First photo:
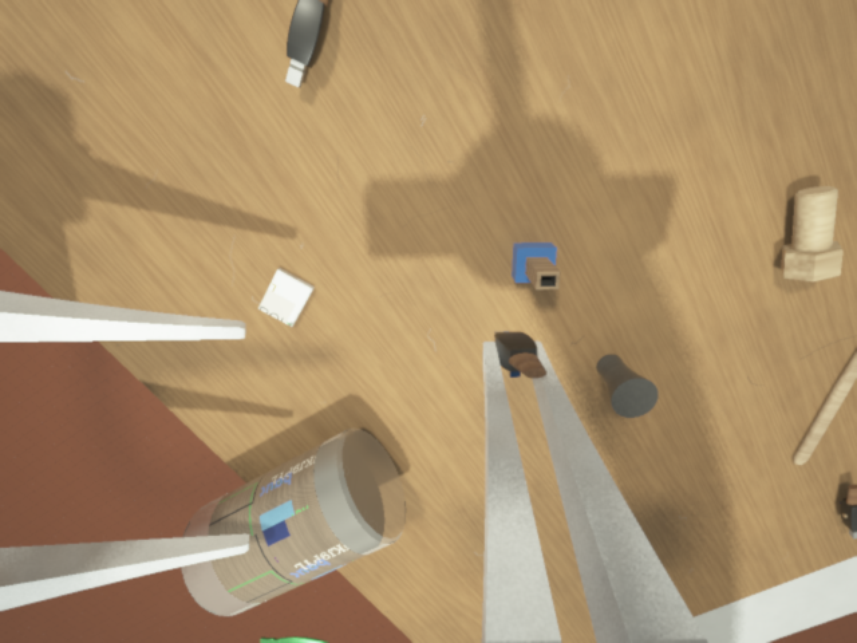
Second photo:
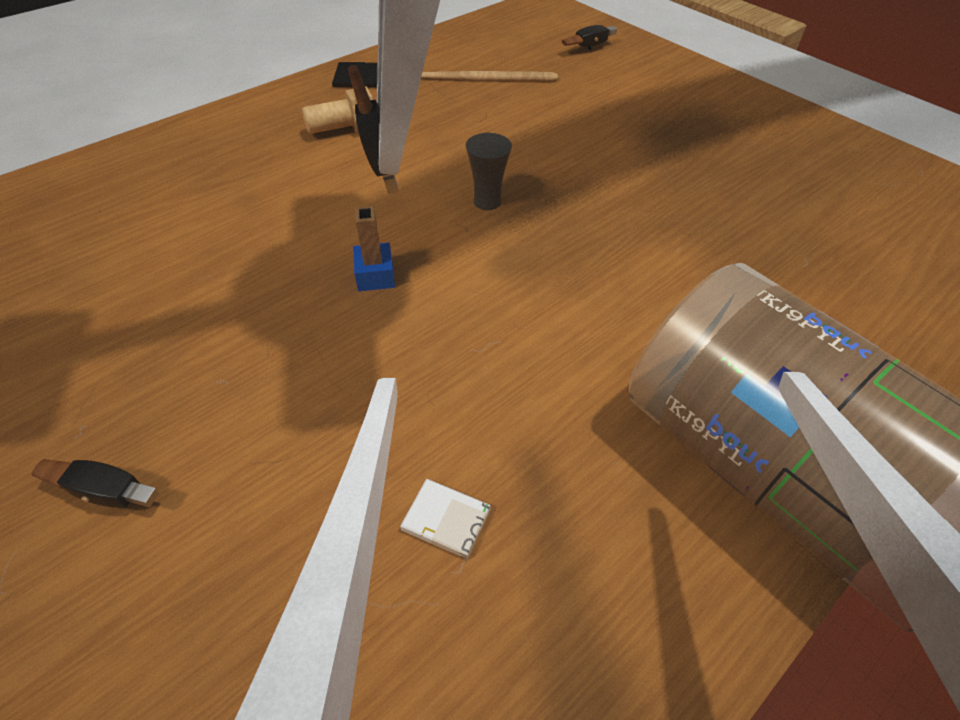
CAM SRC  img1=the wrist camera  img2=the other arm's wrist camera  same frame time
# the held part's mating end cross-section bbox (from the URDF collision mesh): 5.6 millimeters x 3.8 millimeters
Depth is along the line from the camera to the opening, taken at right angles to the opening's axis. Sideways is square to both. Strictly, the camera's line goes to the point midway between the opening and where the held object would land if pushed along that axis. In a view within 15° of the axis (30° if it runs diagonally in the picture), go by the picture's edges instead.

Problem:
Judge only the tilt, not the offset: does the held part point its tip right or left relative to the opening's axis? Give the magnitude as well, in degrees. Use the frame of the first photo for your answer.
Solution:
9 deg left
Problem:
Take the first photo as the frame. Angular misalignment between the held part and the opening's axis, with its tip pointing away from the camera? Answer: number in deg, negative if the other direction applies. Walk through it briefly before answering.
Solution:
Tip at (501, 335)
30 mm back along its center line: (521, 358)
If it were straight, that would be at (514, 373)
The difference has a component of 9.6 px towards the camera
At about 2.69 px/mm, that's 9.6 / 2.69 = 3.6 mm
Its back end leans asin(3.6 / 30) = 7° that way, so its tip points away from the camera
Answer: +7
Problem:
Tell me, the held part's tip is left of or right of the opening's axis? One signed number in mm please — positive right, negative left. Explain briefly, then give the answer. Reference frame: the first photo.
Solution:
Tip at (501, 335), opening at (548, 280)
Gap along the axis ≈ 28.1 mm
Pushed straight in, it lands at (492, 309)
Its miss has a component of 63.0 px left
Scale that way ≈ 2.3 px/mm
Offset = 63.0 / 2.3 = 27.4 mm
Answer: -27.4
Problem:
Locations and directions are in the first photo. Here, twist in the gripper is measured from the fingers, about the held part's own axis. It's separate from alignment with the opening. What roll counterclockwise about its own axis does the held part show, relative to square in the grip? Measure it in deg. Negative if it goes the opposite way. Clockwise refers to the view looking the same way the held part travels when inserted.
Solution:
+1
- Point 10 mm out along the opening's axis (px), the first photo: (554, 288)
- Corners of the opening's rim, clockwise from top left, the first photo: (541, 275), (556, 275), (555, 285), (540, 286)
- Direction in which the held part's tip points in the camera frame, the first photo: [-0.08, -0.22, 0.97]
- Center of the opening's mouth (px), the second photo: (365, 213)
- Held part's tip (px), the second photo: (392, 189)
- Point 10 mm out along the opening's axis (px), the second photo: (361, 194)
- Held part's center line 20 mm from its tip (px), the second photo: (376, 140)
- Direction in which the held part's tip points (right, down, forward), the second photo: [0.17, 0.66, 0.73]
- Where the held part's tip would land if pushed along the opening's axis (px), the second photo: (399, 246)
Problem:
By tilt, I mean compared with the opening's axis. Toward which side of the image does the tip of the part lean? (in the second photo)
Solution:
Right
